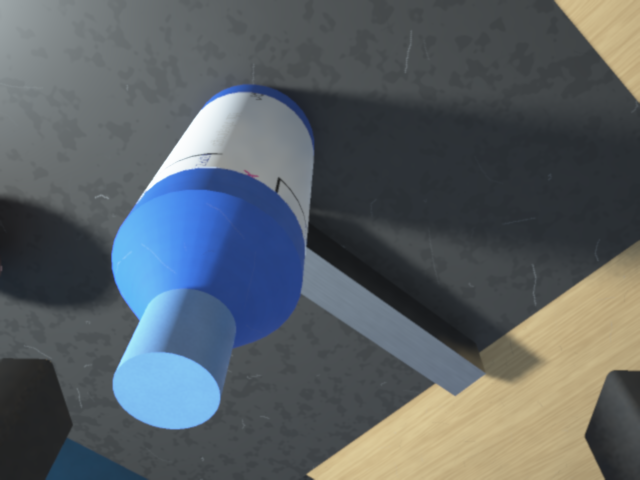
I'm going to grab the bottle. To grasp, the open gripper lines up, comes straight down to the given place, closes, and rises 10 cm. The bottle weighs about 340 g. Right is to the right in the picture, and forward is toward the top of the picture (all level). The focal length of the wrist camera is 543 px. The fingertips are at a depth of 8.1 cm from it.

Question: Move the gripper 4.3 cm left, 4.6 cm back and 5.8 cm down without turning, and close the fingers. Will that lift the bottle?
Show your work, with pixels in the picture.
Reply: Open fingertips: (41, 353) and (316, 359)
Their height above the table: 16.5 cm
Way in: clear.
The fingers overlap it by 1.4 cm from their tips.
Width at the pads: 2.7 cm
Once gripped, the pads press on it head-on.
Weight: about 340 g
Center of mass: (232, 206), 0.1 cm horizontally from the middle of where it's gripped
The pads can hold that.
Answer: Yes
